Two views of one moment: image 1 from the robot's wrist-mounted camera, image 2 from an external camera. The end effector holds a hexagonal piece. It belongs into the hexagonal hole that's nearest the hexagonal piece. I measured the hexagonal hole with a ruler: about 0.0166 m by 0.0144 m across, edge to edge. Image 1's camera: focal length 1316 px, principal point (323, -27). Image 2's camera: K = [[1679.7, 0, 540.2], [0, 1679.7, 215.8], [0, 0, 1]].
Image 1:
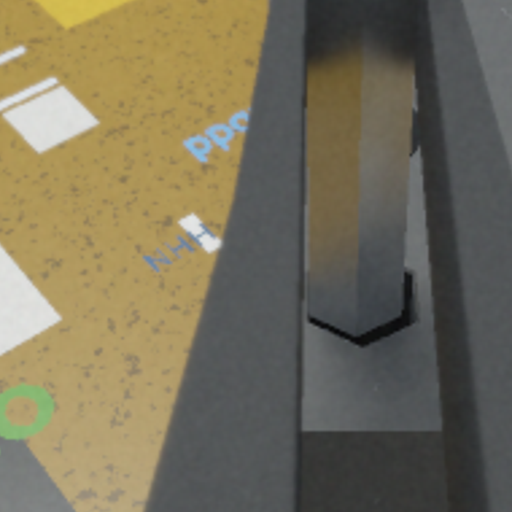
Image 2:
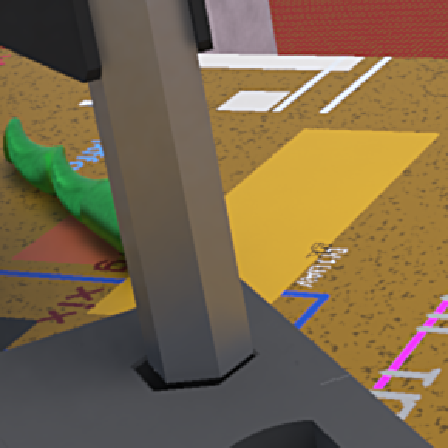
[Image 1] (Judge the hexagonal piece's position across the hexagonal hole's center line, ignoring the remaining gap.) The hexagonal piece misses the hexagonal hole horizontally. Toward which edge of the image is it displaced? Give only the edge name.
left

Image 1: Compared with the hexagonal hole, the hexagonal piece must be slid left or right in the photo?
Right

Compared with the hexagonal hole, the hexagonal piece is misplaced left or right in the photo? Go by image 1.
Left
